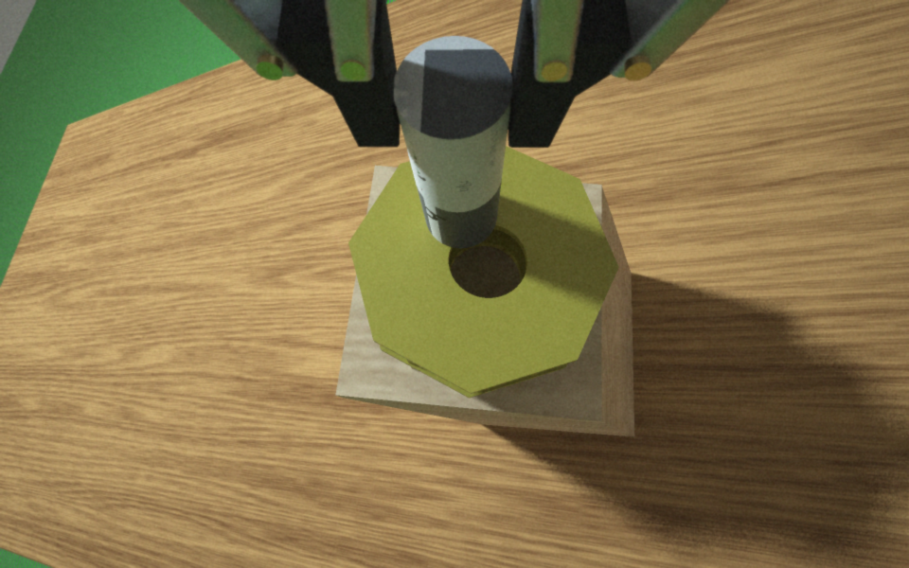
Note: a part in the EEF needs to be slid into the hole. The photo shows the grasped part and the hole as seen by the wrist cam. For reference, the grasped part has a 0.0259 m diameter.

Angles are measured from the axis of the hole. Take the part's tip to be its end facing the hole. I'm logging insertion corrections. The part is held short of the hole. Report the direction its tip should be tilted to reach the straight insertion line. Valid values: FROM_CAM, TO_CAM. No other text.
TO_CAM
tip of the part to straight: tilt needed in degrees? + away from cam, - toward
-4.1°
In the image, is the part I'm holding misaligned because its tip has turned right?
Yes
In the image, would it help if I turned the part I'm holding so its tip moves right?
No
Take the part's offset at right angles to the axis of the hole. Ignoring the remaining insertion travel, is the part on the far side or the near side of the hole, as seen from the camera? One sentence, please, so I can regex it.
It is on the far side.
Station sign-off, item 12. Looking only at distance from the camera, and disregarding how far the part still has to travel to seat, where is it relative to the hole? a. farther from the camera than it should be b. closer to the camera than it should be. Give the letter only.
a
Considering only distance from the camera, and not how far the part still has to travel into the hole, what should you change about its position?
Move it closer to the camera
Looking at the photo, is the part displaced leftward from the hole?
Yes
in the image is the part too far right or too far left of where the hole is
too far left
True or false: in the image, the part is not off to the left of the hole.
False
